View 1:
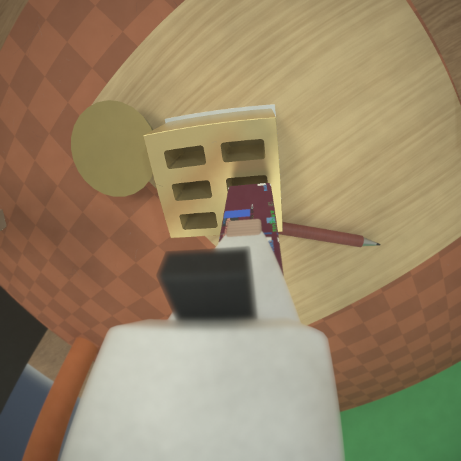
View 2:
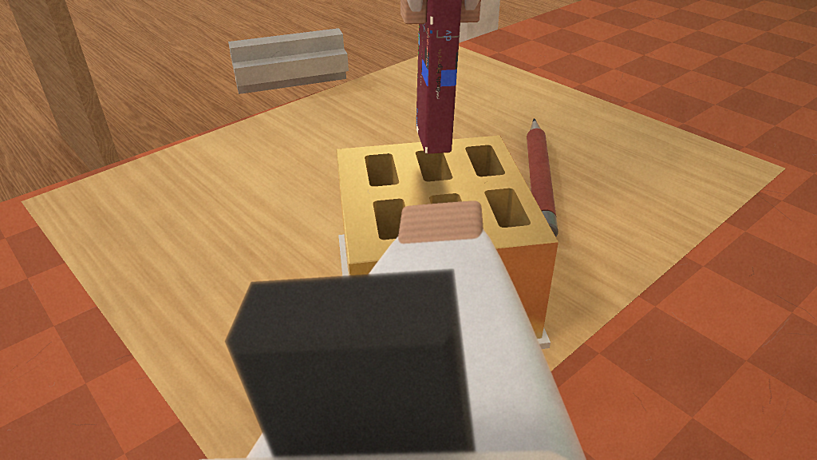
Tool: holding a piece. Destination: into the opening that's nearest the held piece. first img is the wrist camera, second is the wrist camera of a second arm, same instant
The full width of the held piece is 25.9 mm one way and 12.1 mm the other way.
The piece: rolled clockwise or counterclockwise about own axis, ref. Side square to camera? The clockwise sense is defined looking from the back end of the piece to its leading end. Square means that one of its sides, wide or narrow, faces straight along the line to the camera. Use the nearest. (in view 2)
Counterclockwise
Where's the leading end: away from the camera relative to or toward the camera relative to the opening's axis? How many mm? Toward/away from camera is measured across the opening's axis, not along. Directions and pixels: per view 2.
Away, 2.4 mm
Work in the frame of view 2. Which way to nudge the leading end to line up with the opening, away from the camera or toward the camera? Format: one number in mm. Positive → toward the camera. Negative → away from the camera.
2.4
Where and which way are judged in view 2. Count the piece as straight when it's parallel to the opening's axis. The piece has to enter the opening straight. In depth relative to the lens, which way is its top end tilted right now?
Away from the lens
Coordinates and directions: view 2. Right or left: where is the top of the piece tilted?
right
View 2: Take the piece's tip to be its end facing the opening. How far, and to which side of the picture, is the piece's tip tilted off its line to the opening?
2° to the left
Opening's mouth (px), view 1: (247, 185)
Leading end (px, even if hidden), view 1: (250, 192)
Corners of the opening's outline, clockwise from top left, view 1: (225, 178), (267, 174), (268, 193), (228, 196)
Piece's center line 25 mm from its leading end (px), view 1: (250, 213)
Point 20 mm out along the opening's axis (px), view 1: (245, 199)
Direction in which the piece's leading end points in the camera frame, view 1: [0.07, -0.56, 0.82]
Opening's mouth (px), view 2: (433, 164)
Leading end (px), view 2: (433, 140)
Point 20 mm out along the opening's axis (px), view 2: (434, 125)
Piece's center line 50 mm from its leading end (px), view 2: (438, 28)
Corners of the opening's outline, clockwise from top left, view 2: (414, 151), (442, 148), (453, 179), (424, 182)
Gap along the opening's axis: 11.4 mm
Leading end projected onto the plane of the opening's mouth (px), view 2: (432, 162)
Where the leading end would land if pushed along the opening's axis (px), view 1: (250, 185)
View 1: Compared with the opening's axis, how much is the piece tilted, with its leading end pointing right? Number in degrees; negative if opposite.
-2
